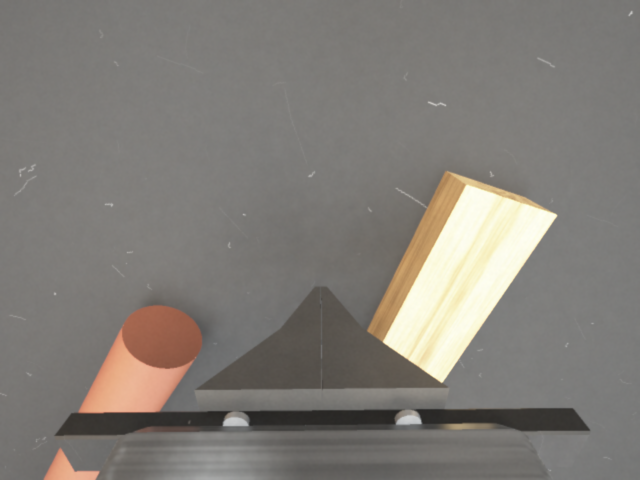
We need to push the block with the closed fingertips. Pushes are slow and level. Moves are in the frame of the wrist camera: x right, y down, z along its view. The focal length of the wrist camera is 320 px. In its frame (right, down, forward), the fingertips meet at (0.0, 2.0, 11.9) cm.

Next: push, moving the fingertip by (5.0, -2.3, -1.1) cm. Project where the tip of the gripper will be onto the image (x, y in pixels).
(469, 230)

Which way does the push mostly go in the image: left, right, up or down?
right

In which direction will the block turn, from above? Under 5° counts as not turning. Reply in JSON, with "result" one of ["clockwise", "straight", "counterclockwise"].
{"result": "clockwise"}
